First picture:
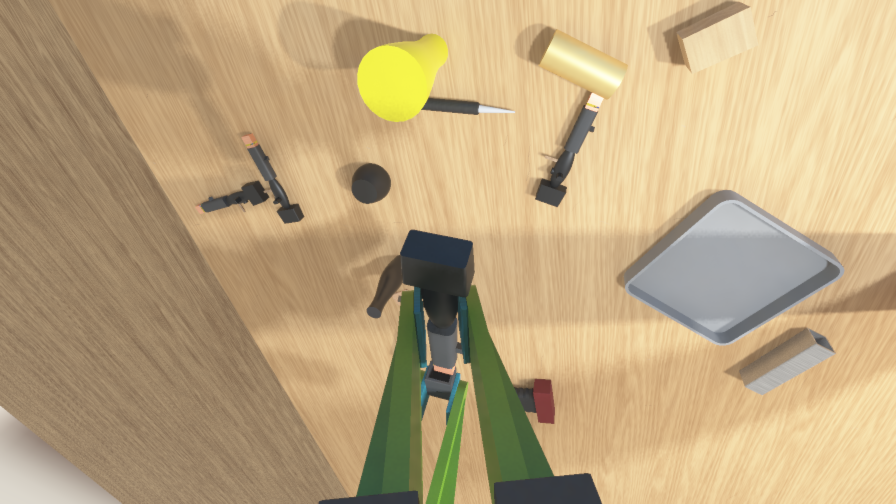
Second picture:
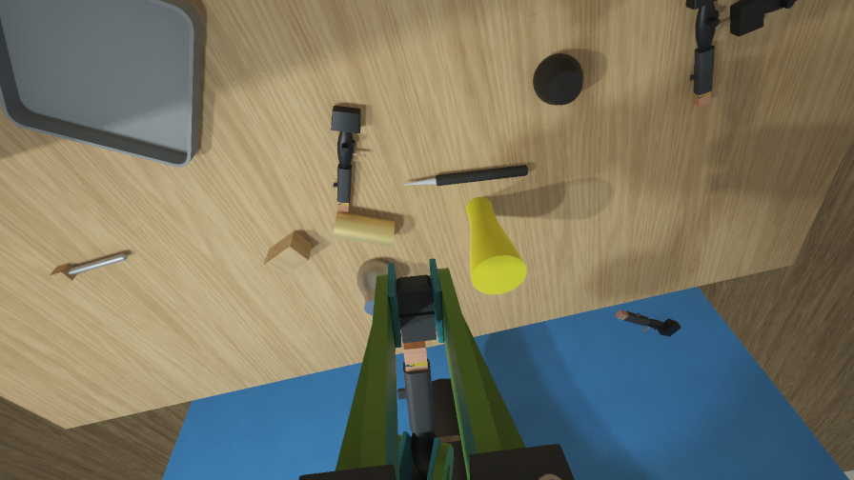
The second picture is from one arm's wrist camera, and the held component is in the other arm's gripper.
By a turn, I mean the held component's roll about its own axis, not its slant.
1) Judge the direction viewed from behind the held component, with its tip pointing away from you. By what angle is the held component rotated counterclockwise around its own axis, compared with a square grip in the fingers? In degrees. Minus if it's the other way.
-20
